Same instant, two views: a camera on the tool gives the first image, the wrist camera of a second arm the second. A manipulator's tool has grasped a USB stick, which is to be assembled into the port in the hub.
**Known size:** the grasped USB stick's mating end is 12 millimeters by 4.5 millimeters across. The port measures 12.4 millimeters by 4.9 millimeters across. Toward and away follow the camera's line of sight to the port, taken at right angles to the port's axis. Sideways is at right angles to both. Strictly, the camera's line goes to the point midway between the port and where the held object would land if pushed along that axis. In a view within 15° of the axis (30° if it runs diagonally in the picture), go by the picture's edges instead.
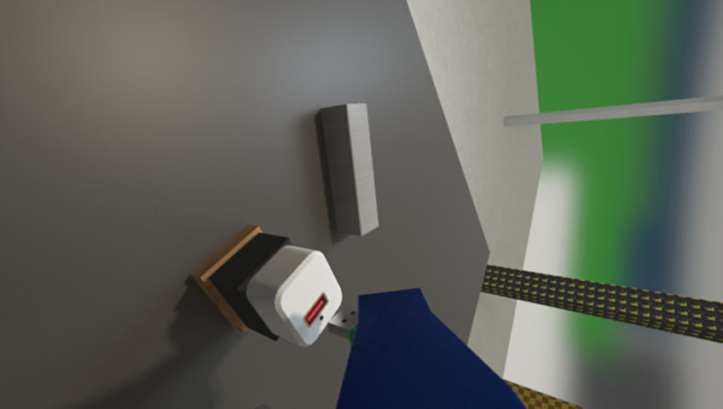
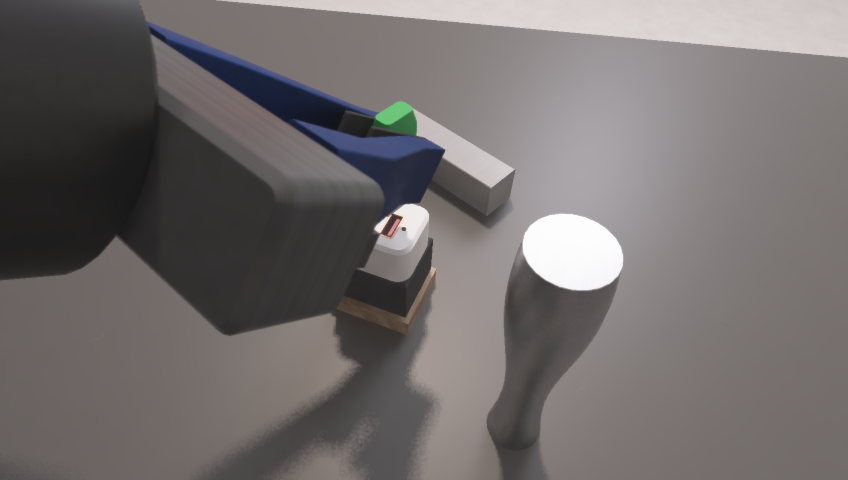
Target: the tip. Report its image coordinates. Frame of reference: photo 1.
[337, 318]
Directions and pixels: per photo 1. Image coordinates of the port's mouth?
[316, 309]
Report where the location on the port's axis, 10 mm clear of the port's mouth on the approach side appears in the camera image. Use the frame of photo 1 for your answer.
[335, 316]
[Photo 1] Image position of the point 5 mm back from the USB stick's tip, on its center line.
[348, 321]
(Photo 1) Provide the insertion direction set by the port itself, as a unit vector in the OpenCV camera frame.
[-0.81, -0.06, 0.59]
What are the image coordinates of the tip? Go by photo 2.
[394, 207]
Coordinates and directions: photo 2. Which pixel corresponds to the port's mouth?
[391, 225]
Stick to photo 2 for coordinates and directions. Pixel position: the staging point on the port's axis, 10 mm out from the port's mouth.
[391, 207]
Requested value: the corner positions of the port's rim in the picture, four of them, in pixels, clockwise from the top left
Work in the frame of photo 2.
[392, 213], [403, 216], [391, 237], [379, 233]
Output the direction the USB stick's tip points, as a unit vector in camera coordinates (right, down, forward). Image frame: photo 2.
[-0.05, 0.66, 0.75]
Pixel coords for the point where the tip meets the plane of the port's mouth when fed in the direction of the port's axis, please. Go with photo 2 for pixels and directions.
[394, 225]
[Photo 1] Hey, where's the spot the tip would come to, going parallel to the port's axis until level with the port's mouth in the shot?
[317, 310]
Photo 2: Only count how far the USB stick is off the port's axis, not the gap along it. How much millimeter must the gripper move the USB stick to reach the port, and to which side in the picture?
0.9 mm to the left
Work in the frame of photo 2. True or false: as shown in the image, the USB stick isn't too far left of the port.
True
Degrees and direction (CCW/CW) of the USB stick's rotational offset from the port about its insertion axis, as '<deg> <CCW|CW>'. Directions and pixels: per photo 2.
19 CW
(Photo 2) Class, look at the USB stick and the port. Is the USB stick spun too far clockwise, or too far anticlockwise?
clockwise
